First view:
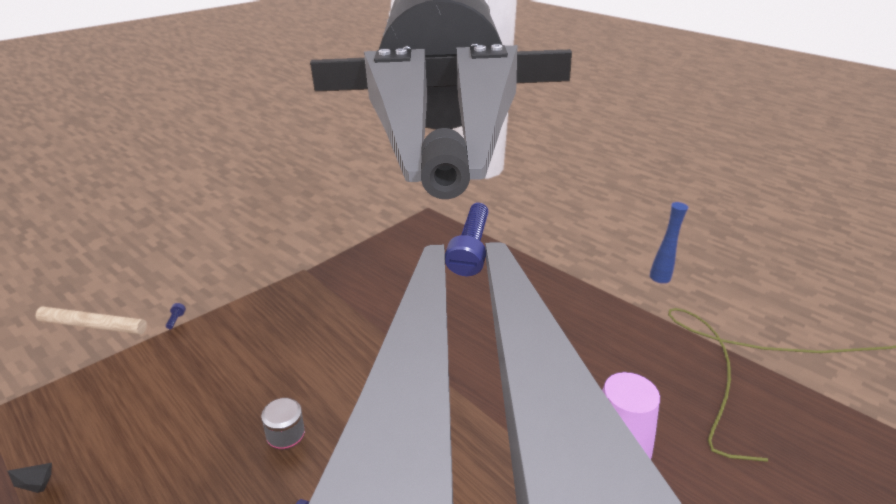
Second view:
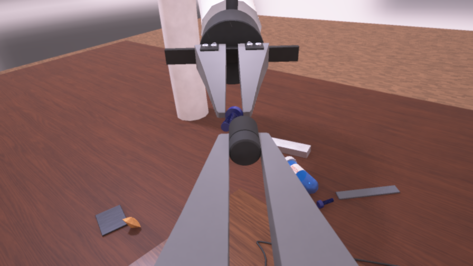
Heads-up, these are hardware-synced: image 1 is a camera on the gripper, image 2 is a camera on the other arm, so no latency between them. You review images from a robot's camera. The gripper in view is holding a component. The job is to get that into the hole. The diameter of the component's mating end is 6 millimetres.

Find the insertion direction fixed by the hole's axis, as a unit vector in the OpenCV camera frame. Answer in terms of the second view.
[0.02, 0.52, -0.85]

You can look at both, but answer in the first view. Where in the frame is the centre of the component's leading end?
(479, 209)

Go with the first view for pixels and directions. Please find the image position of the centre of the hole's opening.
(445, 177)

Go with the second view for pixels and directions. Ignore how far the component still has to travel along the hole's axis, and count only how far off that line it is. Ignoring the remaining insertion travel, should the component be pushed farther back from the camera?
No.

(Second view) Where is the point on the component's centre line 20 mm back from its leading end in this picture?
(233, 116)

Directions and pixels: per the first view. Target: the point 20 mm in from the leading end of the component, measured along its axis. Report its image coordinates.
(466, 252)

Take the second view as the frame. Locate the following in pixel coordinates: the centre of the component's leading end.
(225, 127)

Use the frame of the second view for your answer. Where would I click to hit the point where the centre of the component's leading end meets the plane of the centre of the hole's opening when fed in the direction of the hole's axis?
(225, 137)

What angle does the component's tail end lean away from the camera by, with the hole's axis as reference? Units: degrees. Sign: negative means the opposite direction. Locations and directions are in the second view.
10

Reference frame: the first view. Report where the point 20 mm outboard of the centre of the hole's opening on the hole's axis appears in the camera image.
(446, 207)

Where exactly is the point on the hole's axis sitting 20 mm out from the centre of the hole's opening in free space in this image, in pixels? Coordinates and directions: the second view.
(241, 111)

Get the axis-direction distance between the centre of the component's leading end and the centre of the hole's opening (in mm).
12 mm

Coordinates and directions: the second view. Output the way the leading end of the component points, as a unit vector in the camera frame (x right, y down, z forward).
[-0.23, 0.37, -0.90]

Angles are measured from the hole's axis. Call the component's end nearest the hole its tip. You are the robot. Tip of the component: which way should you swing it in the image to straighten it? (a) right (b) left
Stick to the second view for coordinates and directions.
a

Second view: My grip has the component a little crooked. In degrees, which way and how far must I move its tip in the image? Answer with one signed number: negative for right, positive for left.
-15°

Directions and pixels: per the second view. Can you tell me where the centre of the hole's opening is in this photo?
(243, 128)

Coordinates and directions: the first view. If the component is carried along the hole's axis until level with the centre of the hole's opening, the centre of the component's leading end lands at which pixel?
(477, 192)

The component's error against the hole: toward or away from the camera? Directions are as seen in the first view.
Away

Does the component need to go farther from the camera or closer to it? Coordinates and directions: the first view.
Closer to the camera, by 7 mm.
